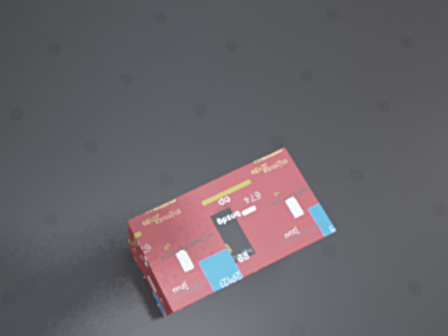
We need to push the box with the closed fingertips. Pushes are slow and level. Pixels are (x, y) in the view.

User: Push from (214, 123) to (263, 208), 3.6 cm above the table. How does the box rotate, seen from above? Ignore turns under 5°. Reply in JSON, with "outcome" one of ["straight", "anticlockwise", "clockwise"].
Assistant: {"outcome": "clockwise"}
